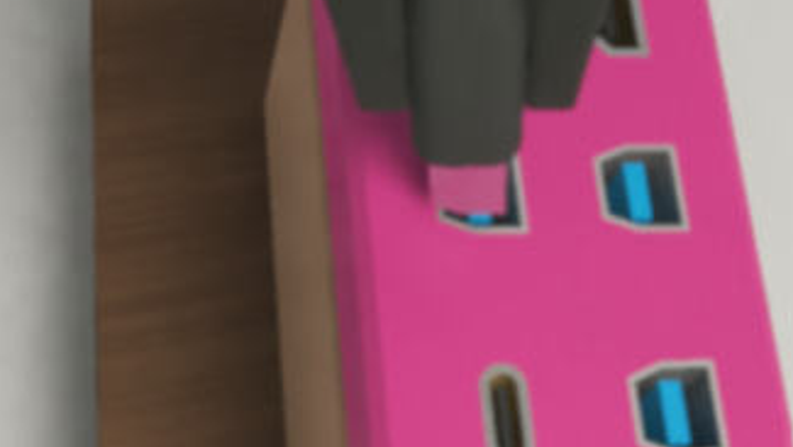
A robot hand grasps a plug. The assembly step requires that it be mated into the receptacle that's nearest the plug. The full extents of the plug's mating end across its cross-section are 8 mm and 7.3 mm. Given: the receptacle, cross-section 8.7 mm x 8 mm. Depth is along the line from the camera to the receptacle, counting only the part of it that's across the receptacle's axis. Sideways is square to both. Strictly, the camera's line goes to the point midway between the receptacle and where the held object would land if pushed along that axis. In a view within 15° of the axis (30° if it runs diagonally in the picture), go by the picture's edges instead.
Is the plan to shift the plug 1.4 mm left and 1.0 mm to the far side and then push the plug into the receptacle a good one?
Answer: No. That move goes the wrong way. Swing the plug's top 13 deg right, pivoting on its tip. Twist it 6 deg counterclockwise, as seen from its top. Move the plug 1.4 mm right and 1.0 mm to the far side. Then guide it straight in.
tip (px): (467, 180)
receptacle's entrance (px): (478, 188)
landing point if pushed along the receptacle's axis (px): (462, 190)
